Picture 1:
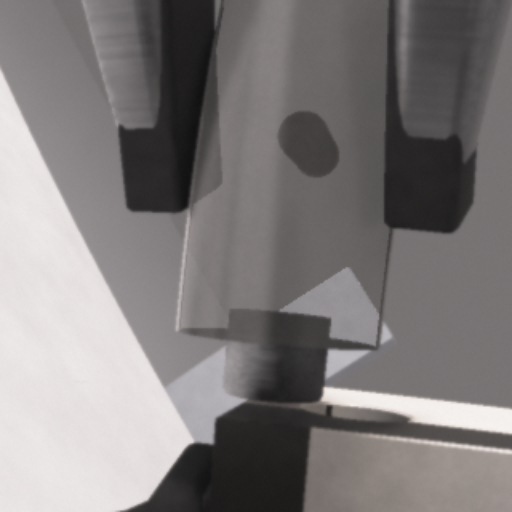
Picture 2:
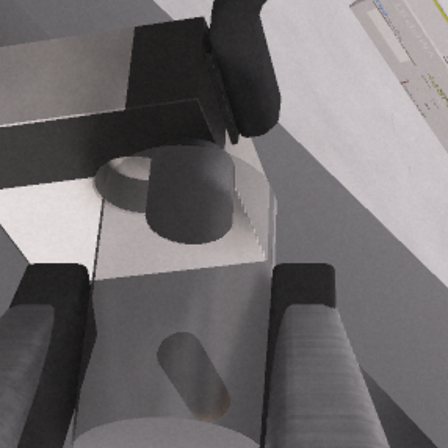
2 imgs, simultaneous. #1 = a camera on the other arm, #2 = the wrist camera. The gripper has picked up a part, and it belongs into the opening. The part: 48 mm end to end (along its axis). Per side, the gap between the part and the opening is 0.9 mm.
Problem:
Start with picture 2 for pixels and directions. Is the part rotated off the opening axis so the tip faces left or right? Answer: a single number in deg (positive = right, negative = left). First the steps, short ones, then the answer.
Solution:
Tip at (193, 164)
30 mm back along its center line: (179, 338)
If it were straight, that would be at (180, 340)
The difference has a component of 0.4 px left
At about 7.52 px/mm, that's 0.4 / 7.52 = 0.1 mm
Its tail end leans asin(0.1 / 30) = 0° that way
So: 0
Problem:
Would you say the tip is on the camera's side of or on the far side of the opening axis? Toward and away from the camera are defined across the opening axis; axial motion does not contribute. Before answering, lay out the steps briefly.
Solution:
Picture 2: tip at (193, 164), opening at (140, 187)
Picture 1: tip at (272, 395), opening at (357, 411)
Let g be the gap along the axis, d the offset away from picture 2's camera, and s the offset to the right in picture 2
s ≈ 7.5 mm
In picture 2 it looks -4.3 mm out along the axis: 0.79 g + 0.61 d - 0.02 s = -4.3
In picture 1 it looks 0.8 mm out along the axis: 0.99 g + 0.12 d + 0.06 s = 0.8
Solving: g = 1.4 mm, d = -8.6 mm
So: Camera's side
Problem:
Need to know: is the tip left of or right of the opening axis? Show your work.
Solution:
Tip at (193, 164), opening at (140, 187)
Gap along the axis ≈ 1.5 mm
Pushed straight in, it lands at (193, 156)
Its miss has a component of 50.1 px right
Scale that way ≈ 6.68 px/mm
Offset = 50.1 / 6.68 = 7.5 mm
So: Right
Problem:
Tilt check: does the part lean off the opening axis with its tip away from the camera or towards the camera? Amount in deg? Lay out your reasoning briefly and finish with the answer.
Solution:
Tip at (193, 164)
30 mm back along its center line: (179, 338)
If it were straight, that would be at (180, 340)
The difference has a component of 1.4 px towards the camera
At about 3.73 px/mm, that's 1.4 / 3.73 = 0.4 mm
Its tail end leans asin(0.4 / 30) = 1° that way, so its tip points away from the camera
So: 1° away
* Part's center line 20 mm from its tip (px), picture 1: (290, 231)
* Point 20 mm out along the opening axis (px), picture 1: (375, 255)
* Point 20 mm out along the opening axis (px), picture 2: (129, 296)
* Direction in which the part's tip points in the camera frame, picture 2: [0.00, -0.86, 0.51]
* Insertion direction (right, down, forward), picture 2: [0.00, -0.86, 0.50]
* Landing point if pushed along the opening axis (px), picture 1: (271, 407)
